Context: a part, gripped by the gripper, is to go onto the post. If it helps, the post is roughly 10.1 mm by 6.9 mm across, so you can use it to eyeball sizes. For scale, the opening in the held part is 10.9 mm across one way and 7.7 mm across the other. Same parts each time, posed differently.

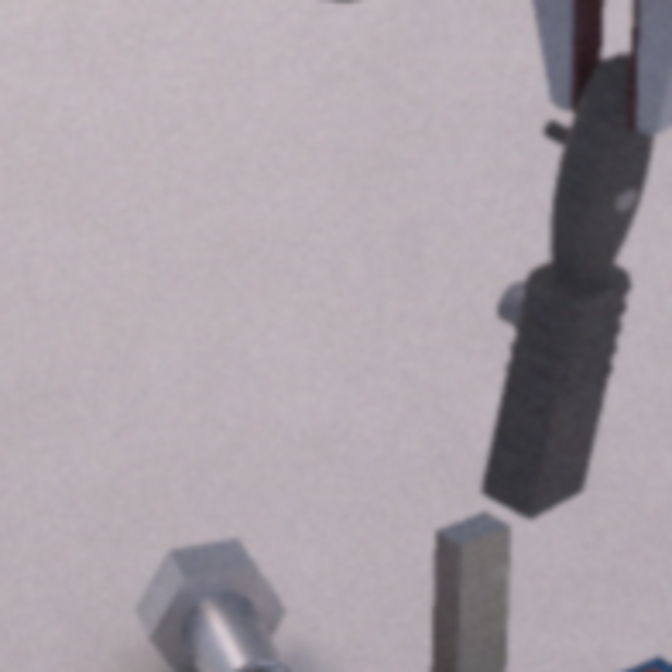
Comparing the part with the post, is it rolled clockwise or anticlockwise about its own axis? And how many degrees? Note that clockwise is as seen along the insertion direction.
12 deg anticlockwise

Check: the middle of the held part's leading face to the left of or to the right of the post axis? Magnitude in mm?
9 mm right

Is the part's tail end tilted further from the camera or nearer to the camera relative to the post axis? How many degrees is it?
5 deg nearer

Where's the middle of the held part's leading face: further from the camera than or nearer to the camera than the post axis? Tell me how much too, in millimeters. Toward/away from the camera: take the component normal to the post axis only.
1 mm further
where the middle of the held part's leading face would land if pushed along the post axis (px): (530, 522)
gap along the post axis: 6 mm

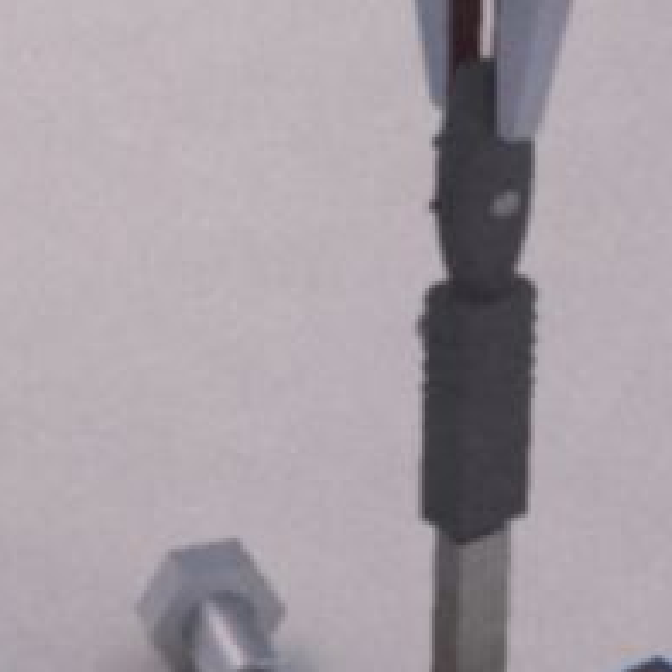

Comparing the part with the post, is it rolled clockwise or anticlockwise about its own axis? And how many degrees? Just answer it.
0 deg

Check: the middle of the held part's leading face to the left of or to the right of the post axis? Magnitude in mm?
0 mm

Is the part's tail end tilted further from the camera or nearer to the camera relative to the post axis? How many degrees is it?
0 deg

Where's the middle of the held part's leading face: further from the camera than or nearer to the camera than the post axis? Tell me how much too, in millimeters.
0 mm
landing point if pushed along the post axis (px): (473, 528)
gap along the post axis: 2 mm

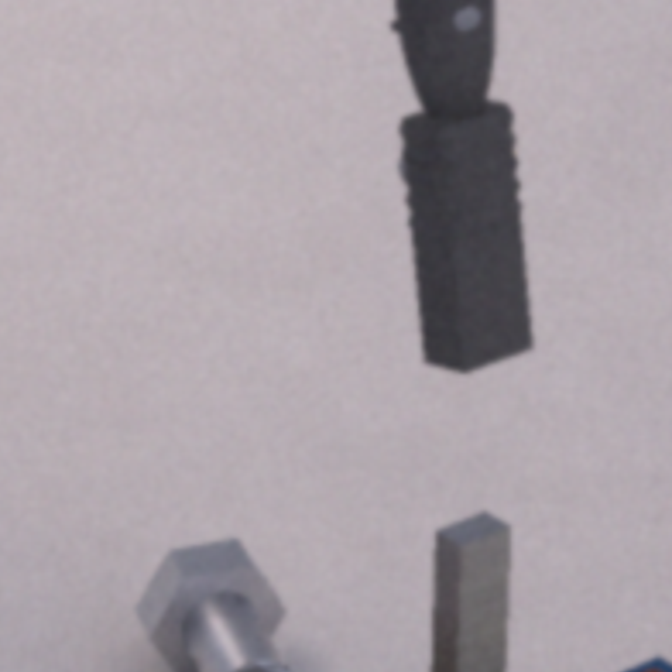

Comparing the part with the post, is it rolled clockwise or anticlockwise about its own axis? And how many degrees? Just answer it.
0 deg

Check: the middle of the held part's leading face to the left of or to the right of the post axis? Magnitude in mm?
0 mm

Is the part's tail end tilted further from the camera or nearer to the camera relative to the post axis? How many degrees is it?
7 deg further

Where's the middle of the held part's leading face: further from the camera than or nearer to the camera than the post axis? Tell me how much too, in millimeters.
0 mm
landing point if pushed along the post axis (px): (473, 528)
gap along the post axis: 31 mm

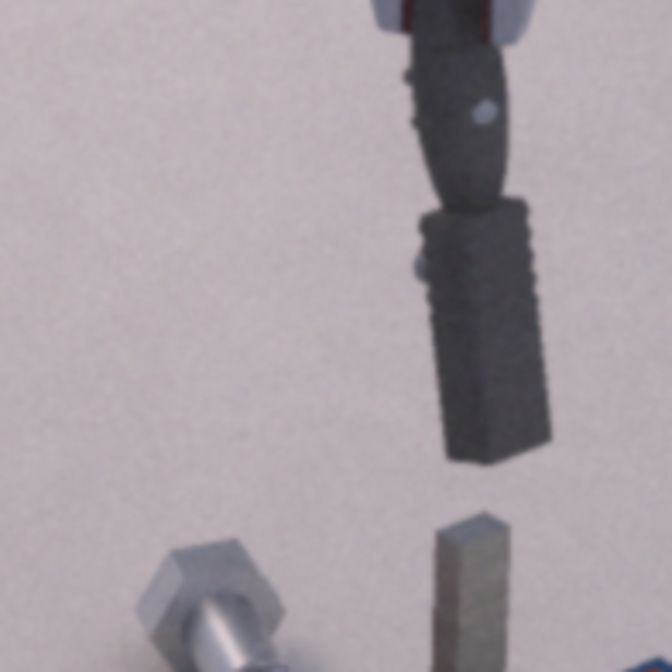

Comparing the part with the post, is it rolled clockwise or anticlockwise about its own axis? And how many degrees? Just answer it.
5 deg anticlockwise

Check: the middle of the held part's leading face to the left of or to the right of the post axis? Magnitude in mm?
4 mm right

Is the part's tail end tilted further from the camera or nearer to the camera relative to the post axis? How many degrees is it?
12 deg further

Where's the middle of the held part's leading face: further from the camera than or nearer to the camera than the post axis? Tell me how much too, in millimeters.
1 mm further
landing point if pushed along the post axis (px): (497, 525)
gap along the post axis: 13 mm

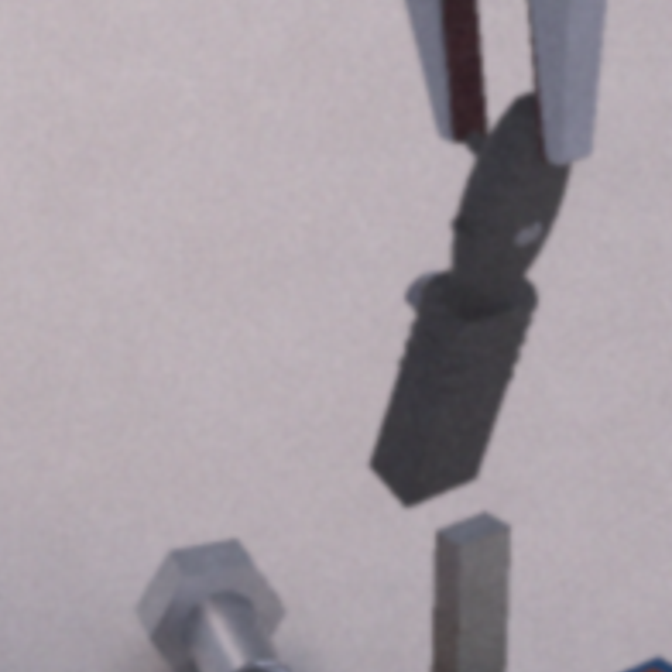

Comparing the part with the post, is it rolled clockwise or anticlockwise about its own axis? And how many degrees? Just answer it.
1 deg anticlockwise

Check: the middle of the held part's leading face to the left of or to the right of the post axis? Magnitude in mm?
8 mm left

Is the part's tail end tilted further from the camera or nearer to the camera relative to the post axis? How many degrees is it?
19 deg nearer

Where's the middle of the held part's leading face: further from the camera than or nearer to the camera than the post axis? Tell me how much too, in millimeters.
6 mm nearer
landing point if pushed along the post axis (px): (420, 547)
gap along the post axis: 13 mm

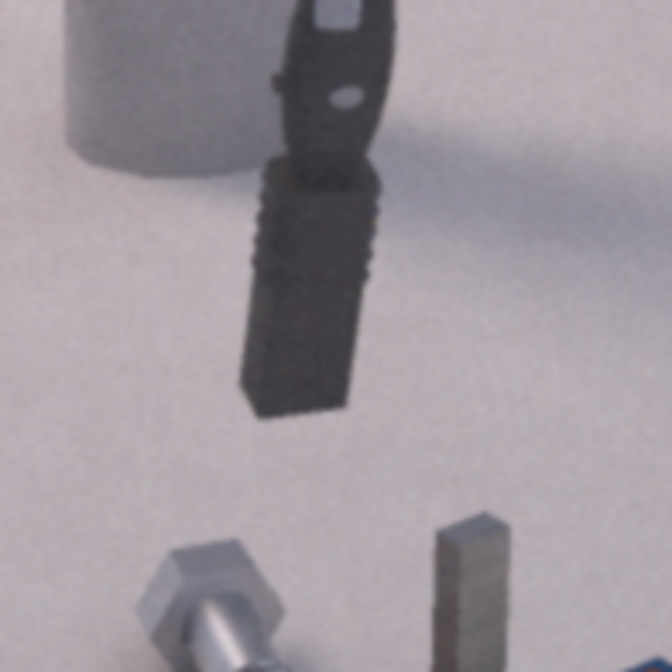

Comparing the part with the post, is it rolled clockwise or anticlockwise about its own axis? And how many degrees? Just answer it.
17 deg clockwise

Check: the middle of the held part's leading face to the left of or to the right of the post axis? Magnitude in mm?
29 mm left

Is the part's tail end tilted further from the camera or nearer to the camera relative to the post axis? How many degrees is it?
8 deg nearer

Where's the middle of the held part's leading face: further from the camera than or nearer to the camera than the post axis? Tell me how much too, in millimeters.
8 mm nearer
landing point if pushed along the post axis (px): (289, 561)
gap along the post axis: 29 mm

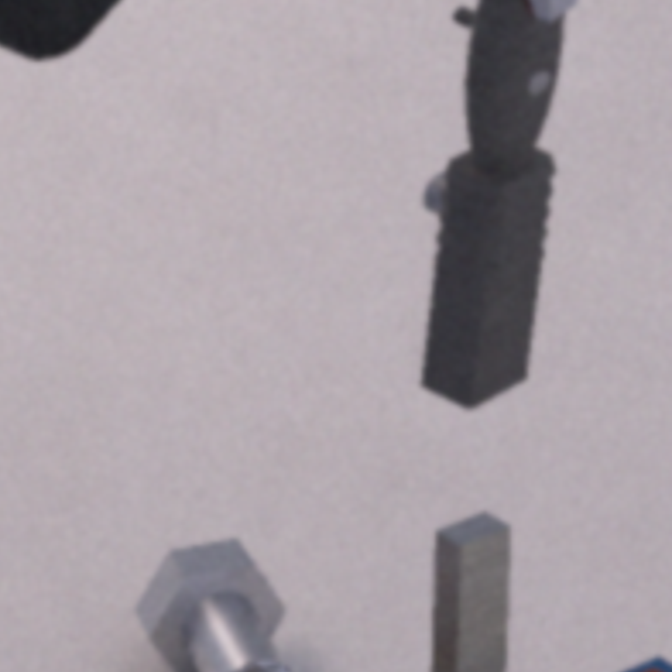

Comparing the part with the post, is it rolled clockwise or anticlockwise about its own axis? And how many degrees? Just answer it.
11 deg anticlockwise

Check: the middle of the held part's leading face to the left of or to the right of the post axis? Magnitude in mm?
1 mm left

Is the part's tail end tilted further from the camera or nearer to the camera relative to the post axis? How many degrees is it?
6 deg nearer

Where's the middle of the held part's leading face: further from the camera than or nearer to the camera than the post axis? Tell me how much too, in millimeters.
3 mm further
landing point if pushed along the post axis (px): (469, 520)
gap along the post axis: 25 mm

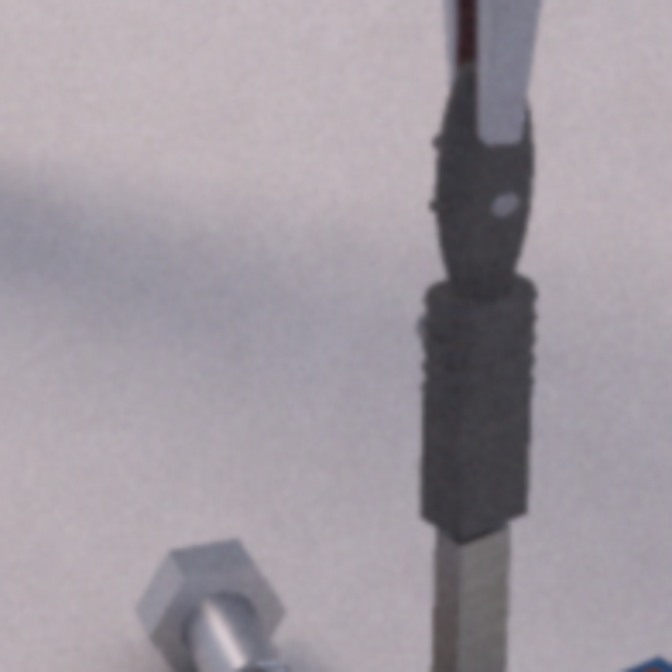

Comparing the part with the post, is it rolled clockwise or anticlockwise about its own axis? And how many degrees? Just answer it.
0 deg

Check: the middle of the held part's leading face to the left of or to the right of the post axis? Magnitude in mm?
0 mm

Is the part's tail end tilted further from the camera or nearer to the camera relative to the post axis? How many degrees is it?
0 deg

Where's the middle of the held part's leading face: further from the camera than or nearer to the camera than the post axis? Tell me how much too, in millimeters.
0 mm
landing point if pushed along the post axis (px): (473, 528)
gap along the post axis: 2 mm
